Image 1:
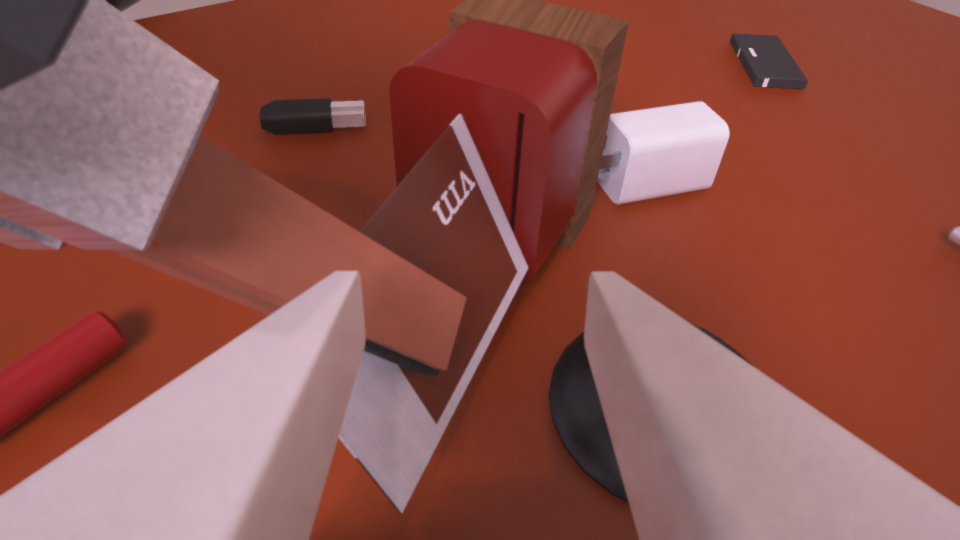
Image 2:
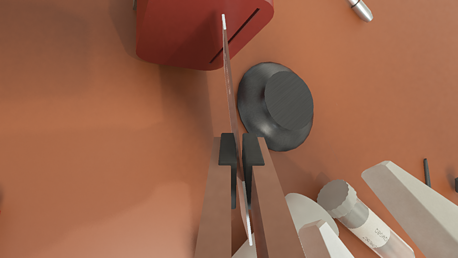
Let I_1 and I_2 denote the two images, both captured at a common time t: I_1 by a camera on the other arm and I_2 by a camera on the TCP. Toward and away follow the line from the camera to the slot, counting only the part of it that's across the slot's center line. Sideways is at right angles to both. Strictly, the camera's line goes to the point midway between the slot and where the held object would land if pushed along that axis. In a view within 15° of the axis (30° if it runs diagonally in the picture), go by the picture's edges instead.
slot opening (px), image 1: [513, 196]
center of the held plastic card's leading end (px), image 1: [496, 196]
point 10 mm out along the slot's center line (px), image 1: [499, 215]
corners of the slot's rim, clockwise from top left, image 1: [518, 116], [523, 118], [510, 262], [506, 260]
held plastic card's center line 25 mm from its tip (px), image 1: [462, 249]
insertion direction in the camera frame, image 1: [0.46, -0.61, 0.65]
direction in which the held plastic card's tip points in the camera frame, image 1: [0.38, -0.64, 0.66]
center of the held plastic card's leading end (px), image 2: [224, 46]
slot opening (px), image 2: [229, 41]
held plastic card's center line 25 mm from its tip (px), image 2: [229, 95]
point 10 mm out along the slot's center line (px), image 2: [230, 59]
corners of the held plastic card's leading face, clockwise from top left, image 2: [221, 16], [224, 15], [225, 66], [223, 66]
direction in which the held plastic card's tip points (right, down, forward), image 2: [-0.12, -0.98, 0.13]
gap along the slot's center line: 4 mm
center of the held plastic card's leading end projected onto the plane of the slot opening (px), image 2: [223, 38]
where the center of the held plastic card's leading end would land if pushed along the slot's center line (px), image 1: [502, 189]

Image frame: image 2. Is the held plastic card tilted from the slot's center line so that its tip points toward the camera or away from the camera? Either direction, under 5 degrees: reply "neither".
neither

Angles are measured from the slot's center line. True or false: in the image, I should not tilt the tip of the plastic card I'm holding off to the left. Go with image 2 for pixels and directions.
True

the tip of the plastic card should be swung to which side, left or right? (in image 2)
right

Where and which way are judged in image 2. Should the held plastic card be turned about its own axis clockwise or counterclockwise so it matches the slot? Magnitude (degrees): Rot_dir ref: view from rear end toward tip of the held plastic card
26 degrees clockwise

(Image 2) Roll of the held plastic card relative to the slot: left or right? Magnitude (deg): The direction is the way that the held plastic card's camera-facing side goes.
26 degrees left

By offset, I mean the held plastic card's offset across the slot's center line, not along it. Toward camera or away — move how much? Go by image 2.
3 mm away from the camera.
